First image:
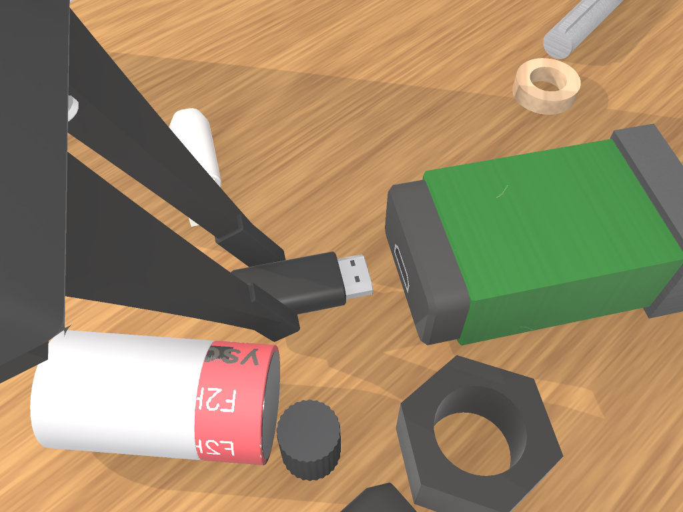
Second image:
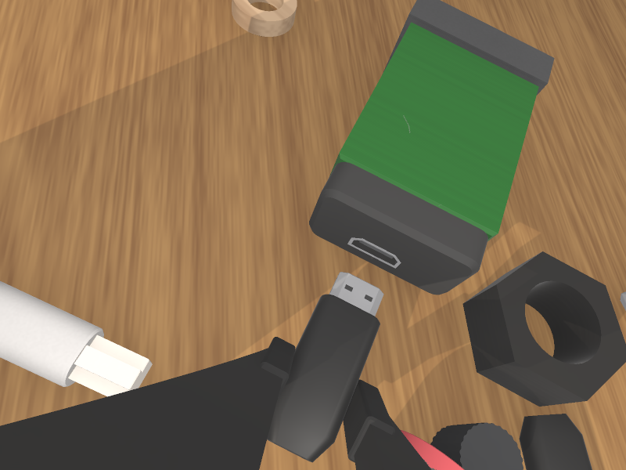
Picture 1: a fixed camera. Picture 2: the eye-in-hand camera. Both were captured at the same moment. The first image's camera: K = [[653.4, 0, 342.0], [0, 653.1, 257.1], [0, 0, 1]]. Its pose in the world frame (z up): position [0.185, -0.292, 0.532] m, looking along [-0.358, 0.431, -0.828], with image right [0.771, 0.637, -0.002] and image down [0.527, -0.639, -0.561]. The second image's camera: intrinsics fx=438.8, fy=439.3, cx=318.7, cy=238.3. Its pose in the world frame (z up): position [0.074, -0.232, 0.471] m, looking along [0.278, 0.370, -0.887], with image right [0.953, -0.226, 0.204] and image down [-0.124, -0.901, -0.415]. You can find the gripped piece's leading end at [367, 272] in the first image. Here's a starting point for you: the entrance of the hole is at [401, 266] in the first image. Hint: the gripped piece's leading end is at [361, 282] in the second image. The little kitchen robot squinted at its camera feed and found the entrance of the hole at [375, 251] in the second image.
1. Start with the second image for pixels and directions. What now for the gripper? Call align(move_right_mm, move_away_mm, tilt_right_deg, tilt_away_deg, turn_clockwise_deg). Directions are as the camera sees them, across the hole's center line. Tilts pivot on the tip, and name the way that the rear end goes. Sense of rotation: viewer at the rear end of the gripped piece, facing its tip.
align(0.0, 0.2, 0, 0, 0)
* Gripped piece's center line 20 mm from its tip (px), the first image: [306, 284]
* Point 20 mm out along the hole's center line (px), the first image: [341, 277]
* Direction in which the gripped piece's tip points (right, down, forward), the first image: [0.98, -0.19, 0.12]
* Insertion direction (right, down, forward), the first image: [0.98, -0.18, 0.12]
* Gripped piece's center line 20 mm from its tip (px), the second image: [334, 345]
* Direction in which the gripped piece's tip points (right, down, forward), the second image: [0.41, -0.79, 0.46]
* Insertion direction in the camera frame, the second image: [0.41, -0.79, 0.46]
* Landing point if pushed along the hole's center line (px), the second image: [375, 251]
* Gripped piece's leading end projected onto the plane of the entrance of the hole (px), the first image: [401, 265]
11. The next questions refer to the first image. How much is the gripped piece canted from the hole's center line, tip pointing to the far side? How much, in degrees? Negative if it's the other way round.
0
